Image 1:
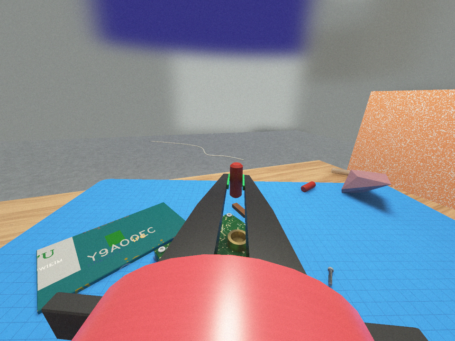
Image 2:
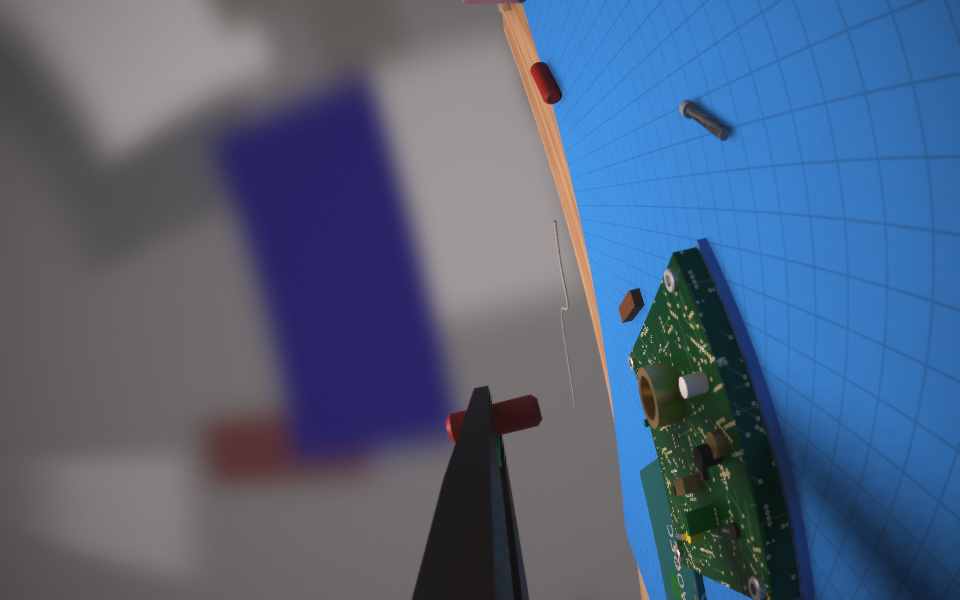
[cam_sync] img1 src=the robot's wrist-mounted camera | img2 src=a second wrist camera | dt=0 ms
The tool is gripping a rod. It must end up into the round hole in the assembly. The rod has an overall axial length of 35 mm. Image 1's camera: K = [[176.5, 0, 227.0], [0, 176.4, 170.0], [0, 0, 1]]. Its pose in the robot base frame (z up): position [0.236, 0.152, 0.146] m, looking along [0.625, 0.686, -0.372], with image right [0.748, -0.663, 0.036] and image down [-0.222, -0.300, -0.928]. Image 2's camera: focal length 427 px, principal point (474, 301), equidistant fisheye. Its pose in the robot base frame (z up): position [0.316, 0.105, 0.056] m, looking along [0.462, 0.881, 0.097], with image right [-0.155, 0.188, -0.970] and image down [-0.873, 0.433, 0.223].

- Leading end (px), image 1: (235, 196)
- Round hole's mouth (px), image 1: (238, 236)
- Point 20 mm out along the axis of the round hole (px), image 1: (239, 220)
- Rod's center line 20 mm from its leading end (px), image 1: (236, 178)
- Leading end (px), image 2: (539, 408)
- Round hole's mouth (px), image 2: (647, 398)
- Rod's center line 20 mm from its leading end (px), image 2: (487, 421)
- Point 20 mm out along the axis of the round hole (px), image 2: (590, 413)
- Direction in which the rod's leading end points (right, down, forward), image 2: [0.96, -0.26, -0.08]
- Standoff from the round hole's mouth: 36.0 mm
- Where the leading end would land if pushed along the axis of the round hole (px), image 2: (633, 386)
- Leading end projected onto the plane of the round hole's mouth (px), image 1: (233, 225)

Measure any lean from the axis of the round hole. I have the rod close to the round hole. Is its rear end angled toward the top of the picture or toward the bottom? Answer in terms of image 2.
Bottom

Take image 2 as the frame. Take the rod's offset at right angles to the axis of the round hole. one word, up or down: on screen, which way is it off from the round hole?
up

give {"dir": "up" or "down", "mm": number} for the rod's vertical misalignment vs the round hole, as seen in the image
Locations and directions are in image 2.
{"dir": "up", "mm": 5.5}

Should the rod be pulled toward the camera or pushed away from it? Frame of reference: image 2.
pulled
